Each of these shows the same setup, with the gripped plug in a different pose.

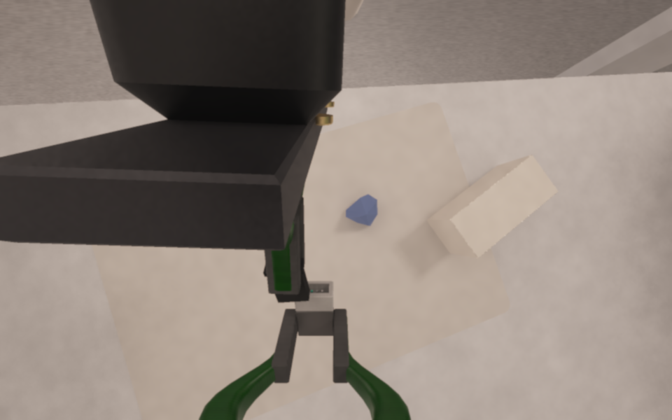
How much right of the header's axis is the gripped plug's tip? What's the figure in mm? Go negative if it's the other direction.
-7
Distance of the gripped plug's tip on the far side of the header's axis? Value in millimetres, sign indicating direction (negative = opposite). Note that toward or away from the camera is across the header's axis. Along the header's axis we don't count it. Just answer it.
-5
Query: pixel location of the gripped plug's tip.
(294, 296)
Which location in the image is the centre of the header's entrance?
(314, 288)
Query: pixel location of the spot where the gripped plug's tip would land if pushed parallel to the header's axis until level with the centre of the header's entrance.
(294, 300)
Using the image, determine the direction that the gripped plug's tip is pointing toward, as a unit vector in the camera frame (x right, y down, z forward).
[0.10, 0.79, 0.60]

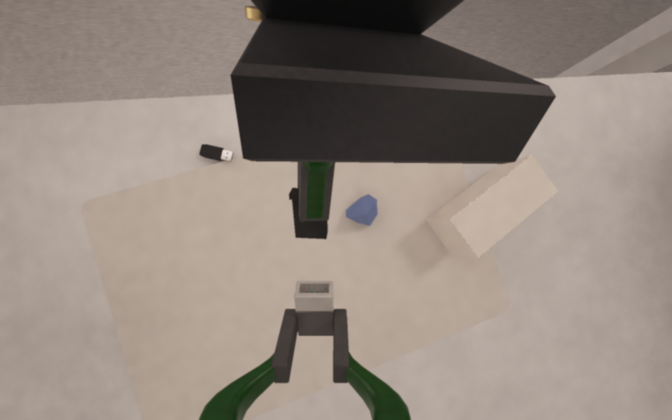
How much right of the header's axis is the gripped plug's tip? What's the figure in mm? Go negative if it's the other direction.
0
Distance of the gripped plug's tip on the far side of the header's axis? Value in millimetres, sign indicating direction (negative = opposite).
4
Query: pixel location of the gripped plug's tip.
(311, 235)
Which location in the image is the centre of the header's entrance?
(314, 288)
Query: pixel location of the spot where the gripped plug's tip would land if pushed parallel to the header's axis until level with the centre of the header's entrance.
(314, 280)
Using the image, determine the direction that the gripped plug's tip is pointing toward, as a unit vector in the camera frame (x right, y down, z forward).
[0.00, 0.88, 0.48]

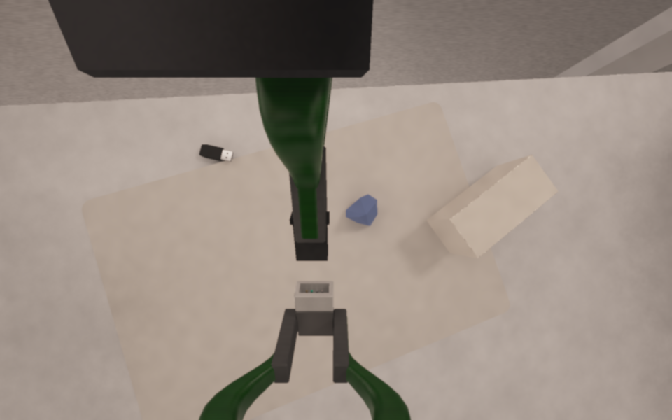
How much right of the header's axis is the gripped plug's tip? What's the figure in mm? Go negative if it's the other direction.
0
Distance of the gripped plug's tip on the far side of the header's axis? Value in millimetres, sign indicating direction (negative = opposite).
0
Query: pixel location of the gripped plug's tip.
(312, 257)
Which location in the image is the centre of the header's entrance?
(314, 288)
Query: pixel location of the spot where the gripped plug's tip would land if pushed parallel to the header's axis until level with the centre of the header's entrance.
(314, 288)
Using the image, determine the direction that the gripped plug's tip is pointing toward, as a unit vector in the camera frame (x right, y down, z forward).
[0.00, 0.87, 0.49]
